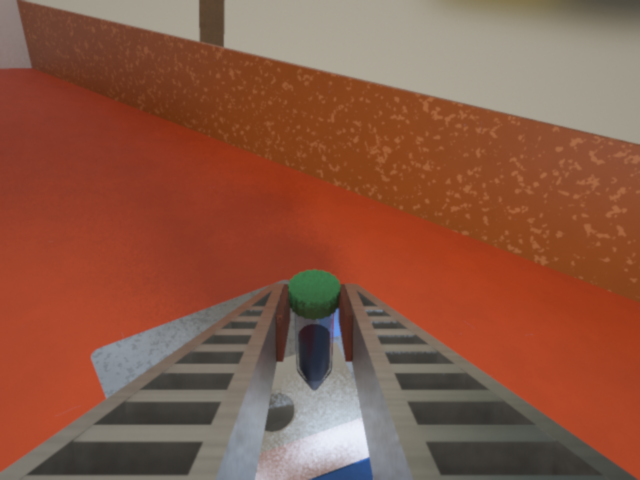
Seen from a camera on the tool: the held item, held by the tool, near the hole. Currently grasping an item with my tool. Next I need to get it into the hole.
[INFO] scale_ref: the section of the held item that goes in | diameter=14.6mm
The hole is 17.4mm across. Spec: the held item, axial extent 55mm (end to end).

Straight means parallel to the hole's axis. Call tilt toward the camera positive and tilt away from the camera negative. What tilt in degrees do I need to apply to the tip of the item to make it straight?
-2°
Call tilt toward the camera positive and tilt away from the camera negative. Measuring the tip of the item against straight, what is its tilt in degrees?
+2°
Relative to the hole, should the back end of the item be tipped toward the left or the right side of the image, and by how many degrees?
Toward the left side, 6 degrees
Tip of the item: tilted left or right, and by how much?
Left by 6°
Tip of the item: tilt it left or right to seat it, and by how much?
Right by 6°
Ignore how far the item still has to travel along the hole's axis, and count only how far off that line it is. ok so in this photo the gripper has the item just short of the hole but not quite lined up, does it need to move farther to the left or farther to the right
farther to the left
